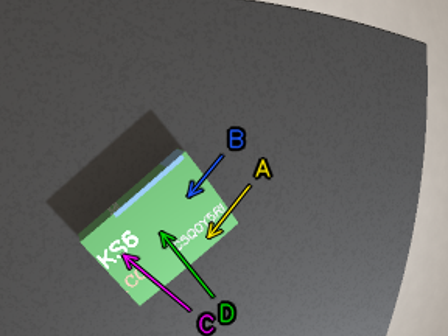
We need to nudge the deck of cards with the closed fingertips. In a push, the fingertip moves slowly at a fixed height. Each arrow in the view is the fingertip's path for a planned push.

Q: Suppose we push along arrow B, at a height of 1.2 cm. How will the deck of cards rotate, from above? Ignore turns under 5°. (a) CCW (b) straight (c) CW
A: b
